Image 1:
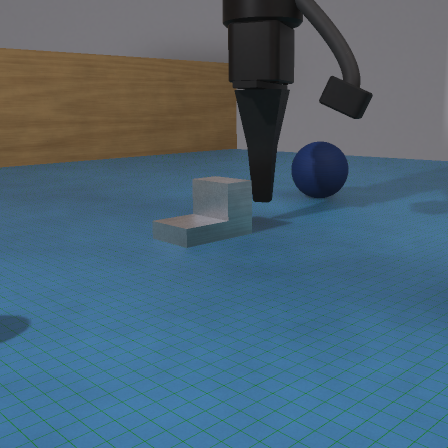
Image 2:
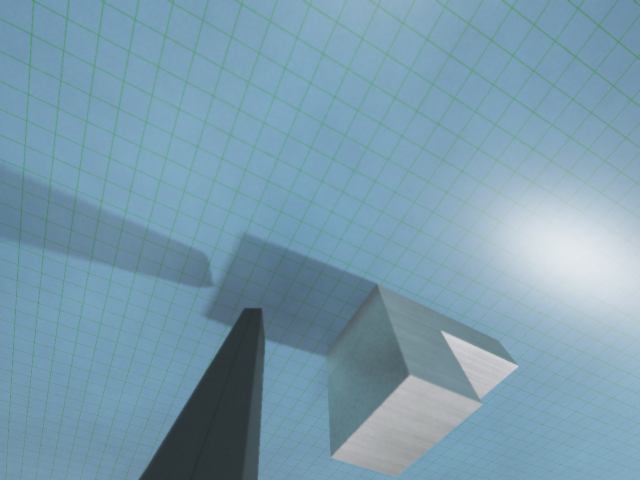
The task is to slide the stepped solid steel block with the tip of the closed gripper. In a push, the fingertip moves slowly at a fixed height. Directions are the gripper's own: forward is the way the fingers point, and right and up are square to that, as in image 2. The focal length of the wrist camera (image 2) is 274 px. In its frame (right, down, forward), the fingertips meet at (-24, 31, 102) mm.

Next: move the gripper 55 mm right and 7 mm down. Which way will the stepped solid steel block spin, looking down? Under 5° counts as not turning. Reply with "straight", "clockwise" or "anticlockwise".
clockwise
